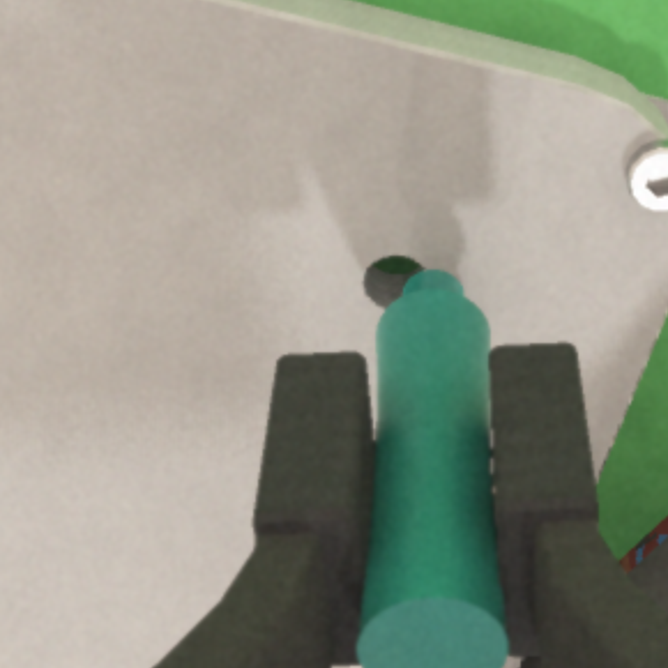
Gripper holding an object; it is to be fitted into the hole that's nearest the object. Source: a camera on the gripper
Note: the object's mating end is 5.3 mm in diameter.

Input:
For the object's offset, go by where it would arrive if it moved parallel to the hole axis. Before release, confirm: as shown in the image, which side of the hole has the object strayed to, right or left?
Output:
Right
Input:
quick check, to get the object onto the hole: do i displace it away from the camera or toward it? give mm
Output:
toward the camera, 0.7 mm
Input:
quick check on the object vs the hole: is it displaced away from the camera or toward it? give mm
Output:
away from the camera, 0.7 mm
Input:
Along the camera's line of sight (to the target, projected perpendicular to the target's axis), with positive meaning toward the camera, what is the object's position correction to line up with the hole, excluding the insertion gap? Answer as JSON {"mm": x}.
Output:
{"mm": 0.7}
